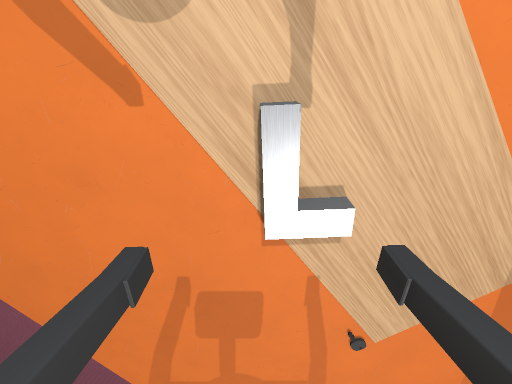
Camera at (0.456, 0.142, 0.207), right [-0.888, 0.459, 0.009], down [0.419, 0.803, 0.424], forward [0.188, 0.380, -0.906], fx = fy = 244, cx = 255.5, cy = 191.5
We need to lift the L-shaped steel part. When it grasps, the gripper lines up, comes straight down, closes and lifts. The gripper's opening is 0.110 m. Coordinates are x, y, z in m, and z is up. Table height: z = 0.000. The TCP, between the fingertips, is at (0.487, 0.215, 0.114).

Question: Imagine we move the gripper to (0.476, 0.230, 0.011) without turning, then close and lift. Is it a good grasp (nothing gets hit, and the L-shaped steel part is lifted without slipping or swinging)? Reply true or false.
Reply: true

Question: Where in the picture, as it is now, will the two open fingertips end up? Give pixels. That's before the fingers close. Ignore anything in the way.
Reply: (216, 187) and (341, 186)

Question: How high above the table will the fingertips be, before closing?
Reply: 0.011 m
